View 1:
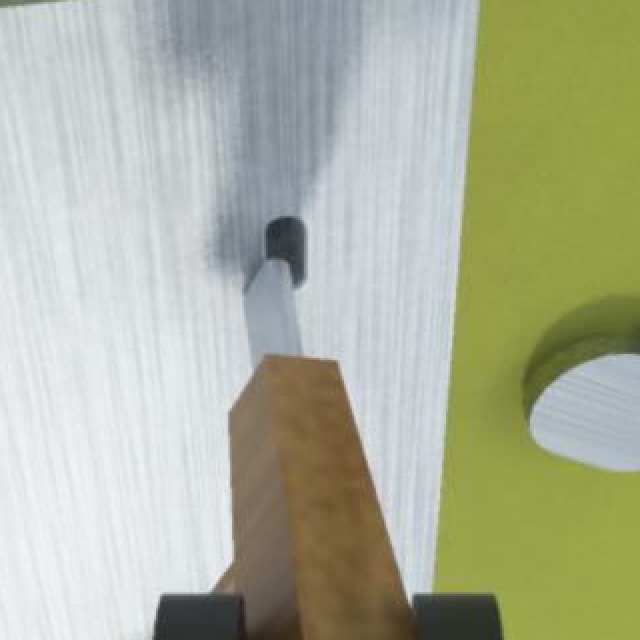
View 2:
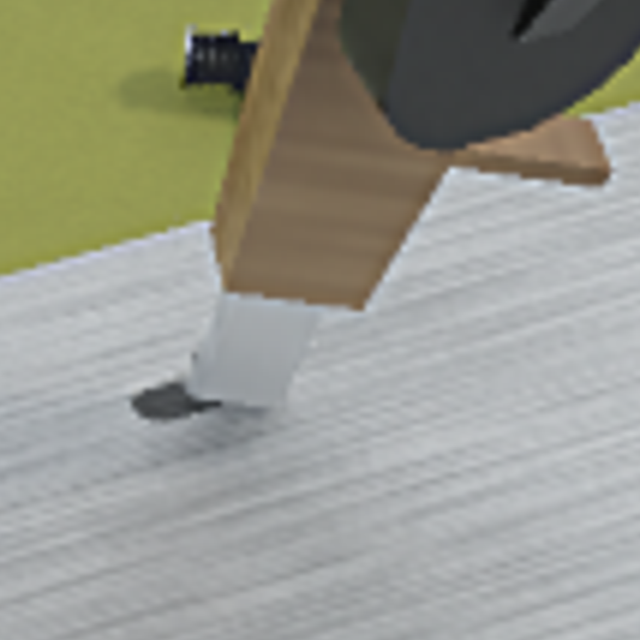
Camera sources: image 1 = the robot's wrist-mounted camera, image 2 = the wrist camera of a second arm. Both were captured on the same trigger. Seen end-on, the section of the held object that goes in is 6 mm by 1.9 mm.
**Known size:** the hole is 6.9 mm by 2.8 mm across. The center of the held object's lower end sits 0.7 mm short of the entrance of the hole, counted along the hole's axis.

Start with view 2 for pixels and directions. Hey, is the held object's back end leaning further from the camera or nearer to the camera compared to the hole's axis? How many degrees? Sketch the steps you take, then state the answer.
If it were straight, the held object would be seen about 48° from end-on
It's seen about 53° from end-on
Its back end leans 53 - 48 = 5° further from the camera, so its tip points nearer to the camera
Answer: Further, 5°
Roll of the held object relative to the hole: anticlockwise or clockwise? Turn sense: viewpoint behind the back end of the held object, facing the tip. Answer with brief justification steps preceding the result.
Across its tip, its midline runs from (181, 386) to (284, 400)
Matched to the hole, that would run from (187, 399) to (278, 387)
So it's rolled about 20° clockwise
Answer: Clockwise
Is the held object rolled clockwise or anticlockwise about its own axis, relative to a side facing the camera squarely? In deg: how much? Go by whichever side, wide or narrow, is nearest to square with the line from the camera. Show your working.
Across its tip, its midline runs from (181, 386) to (284, 400)
Square to the camera, that would run from (183, 373) to (284, 413)
So it's rolled about 23° anticlockwise
Answer: Anticlockwise, 23°
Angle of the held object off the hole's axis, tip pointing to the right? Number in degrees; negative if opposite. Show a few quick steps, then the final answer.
Tip at (233, 393)
20 mm back along its center line: (355, 106)
If it were straight, that would be at (279, 107)
The difference has a component of 75.3 px to the right
At about 19.75 px/mm, that's 75.3 / 19.75 = 3.8 mm
Its back end leans asin(3.8 / 20) = 11° that way, so its tip points to the left
Answer: -11
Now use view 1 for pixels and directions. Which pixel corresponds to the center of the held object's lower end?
(265, 282)
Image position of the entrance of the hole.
(285, 255)
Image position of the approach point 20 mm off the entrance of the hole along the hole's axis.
(342, 465)
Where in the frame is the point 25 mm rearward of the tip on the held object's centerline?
(315, 600)
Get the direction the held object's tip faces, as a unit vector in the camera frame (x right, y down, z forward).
[-0.15, -0.84, 0.52]
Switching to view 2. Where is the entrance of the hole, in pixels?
(191, 392)
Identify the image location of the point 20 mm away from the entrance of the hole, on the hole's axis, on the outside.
(233, 107)
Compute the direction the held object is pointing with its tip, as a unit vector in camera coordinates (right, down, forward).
[-0.18, 0.71, 0.68]
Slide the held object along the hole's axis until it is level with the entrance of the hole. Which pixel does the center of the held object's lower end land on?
(231, 402)
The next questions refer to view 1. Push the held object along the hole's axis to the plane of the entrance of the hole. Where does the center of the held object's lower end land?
(263, 275)
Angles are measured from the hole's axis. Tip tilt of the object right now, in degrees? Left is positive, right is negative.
-5°
